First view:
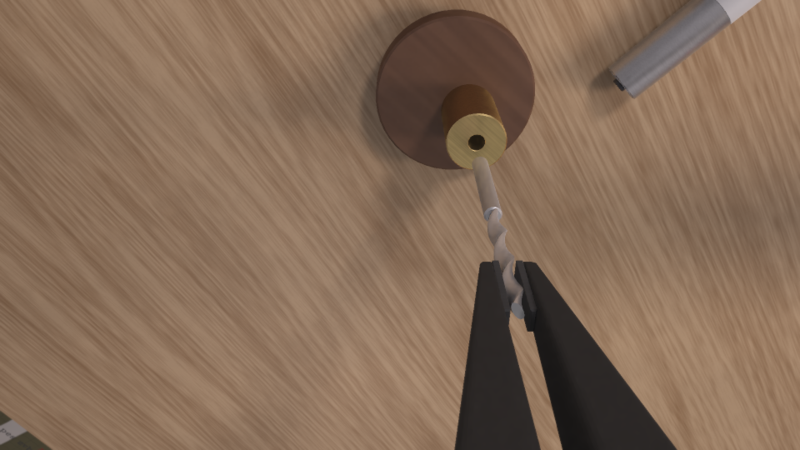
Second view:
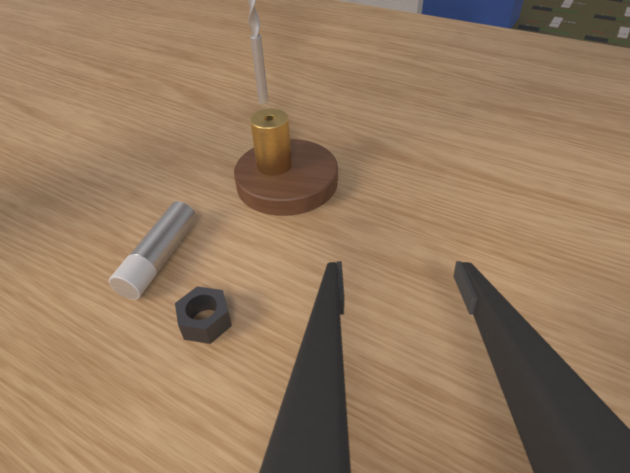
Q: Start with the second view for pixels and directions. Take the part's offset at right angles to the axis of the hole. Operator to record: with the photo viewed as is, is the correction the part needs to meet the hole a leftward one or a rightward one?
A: Rightward

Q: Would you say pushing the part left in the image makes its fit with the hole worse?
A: Yes

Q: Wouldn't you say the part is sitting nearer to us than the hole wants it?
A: No

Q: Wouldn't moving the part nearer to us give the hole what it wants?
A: Yes
